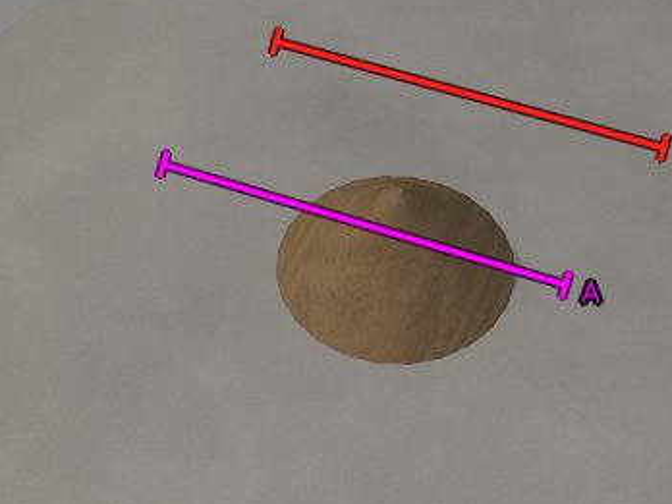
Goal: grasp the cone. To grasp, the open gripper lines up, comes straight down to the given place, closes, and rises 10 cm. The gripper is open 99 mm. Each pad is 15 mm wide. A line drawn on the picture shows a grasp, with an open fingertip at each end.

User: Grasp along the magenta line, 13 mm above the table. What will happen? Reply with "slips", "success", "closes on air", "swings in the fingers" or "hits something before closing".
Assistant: slips
